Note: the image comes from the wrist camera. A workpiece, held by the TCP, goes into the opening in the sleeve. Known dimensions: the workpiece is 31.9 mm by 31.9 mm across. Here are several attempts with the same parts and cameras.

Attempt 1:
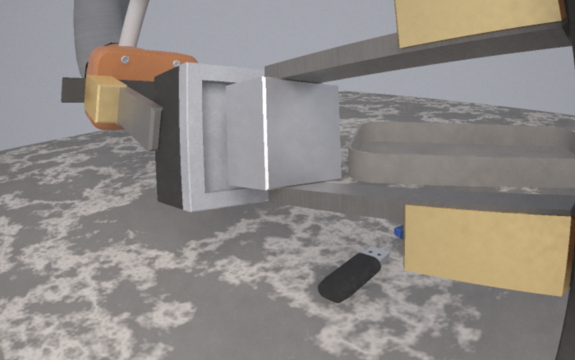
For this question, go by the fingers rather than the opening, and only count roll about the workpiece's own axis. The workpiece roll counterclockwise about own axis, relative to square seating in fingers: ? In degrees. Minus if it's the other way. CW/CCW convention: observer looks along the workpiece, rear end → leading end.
0

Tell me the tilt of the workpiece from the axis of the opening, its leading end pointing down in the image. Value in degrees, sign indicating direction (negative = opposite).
0

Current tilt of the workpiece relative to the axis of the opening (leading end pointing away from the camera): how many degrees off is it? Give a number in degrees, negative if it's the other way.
0

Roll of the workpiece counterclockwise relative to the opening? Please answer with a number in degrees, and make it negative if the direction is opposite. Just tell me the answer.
0
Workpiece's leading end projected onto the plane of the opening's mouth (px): (249, 135)

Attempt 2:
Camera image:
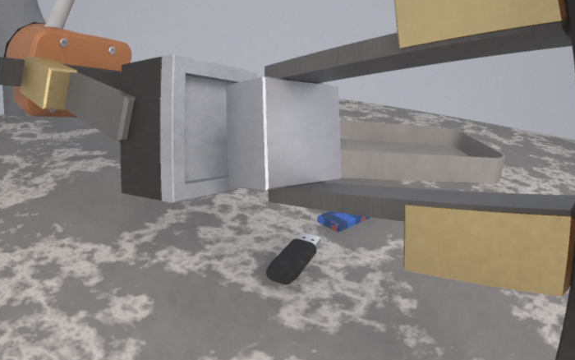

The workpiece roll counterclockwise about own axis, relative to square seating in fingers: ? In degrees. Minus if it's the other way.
0

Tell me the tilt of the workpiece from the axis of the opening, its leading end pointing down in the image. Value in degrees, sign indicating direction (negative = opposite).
+2

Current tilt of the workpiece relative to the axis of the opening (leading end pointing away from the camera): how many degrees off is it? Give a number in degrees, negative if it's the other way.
+19

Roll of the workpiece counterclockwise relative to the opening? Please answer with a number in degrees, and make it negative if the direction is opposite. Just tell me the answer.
0
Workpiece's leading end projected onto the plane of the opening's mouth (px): (216, 134)

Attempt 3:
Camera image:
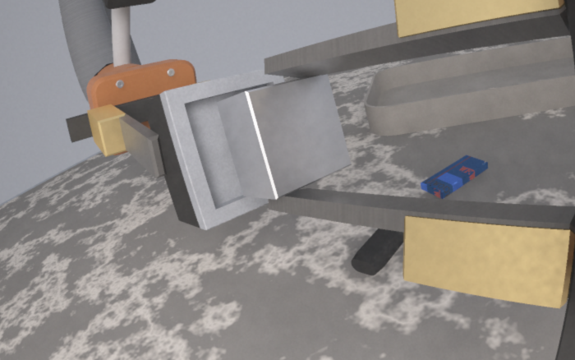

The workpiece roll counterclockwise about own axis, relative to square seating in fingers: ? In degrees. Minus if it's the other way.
+15

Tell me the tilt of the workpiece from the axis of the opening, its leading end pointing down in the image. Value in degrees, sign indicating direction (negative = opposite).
0

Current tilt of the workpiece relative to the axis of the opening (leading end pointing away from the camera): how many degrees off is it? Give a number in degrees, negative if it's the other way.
0

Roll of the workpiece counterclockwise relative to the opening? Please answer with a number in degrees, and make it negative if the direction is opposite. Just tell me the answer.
0
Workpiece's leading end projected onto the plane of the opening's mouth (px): (251, 139)

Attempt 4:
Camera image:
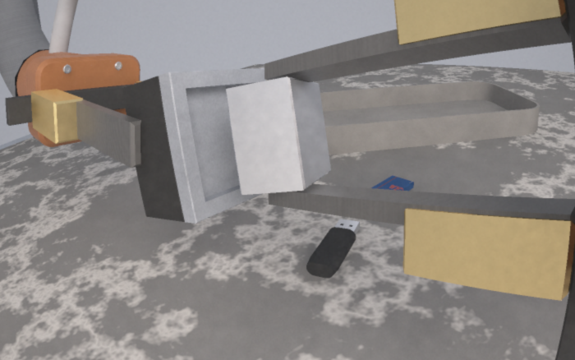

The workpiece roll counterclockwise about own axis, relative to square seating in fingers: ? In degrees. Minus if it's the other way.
+5

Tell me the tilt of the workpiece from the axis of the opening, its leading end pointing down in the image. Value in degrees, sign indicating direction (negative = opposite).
+2

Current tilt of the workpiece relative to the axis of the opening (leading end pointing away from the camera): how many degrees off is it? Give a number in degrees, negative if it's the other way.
-15

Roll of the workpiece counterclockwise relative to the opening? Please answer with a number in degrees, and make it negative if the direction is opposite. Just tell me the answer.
-3
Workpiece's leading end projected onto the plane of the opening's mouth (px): (225, 140)

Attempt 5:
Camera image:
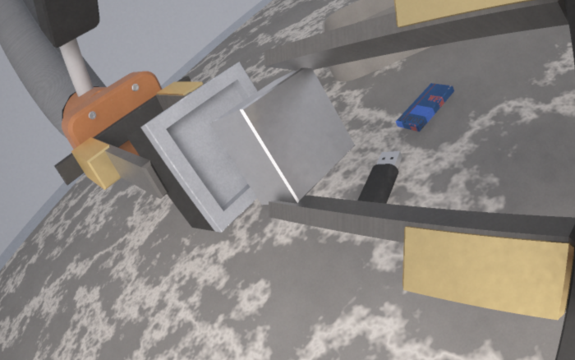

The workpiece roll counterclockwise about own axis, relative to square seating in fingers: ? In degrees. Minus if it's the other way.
+30

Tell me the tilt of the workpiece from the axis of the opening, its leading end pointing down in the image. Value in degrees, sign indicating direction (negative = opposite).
+1

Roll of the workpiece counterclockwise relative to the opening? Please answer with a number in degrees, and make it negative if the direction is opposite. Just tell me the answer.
-2
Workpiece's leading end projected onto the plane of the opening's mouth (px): (234, 148)

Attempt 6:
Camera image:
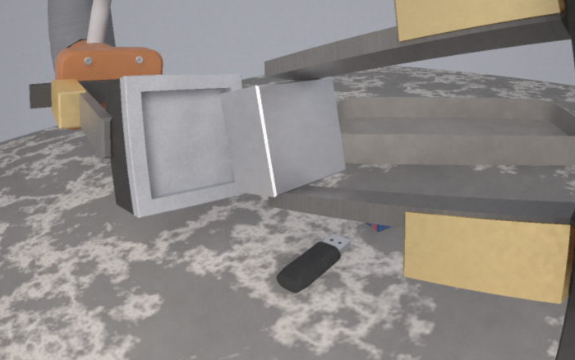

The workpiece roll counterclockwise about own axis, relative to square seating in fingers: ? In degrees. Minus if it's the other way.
+10

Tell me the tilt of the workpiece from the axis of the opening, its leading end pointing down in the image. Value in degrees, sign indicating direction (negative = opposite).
+2

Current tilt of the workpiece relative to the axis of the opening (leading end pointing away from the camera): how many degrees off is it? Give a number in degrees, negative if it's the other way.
0

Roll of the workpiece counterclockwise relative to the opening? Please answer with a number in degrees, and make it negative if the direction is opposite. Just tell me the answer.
+5
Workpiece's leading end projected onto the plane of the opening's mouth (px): (226, 134)

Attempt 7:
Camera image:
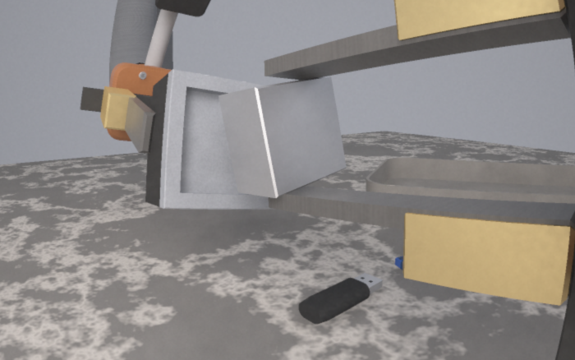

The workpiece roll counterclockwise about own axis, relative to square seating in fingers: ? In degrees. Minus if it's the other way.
+11

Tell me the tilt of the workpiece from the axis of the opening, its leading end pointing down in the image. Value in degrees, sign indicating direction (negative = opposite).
-4

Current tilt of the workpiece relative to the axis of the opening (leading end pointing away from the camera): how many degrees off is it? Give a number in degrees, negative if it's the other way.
-7

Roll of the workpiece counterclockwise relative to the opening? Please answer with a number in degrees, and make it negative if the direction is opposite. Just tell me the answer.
+18
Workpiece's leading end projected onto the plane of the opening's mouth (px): (241, 138)

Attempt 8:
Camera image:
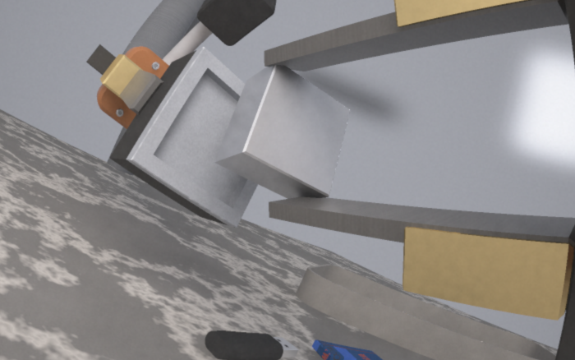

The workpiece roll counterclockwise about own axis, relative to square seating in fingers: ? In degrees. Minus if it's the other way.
-29

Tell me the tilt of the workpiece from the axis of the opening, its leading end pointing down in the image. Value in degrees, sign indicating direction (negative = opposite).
+10

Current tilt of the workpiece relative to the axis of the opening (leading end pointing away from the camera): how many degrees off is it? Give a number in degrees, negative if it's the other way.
+6

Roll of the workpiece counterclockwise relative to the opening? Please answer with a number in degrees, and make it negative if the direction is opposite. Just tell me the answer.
+6
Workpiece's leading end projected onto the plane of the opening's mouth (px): (237, 142)
